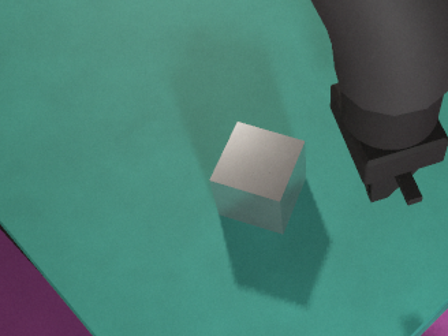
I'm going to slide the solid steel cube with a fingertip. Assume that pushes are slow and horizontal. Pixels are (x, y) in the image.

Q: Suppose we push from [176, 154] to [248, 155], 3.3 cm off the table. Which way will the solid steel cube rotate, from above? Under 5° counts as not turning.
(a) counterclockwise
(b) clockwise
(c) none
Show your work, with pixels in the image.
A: In the image, it goes mostly right.
The center of mass is at [260, 178].
The push's line passes above the center of mass.
Pushing right, above the center of mass, turns it clockwise.
Answer: b
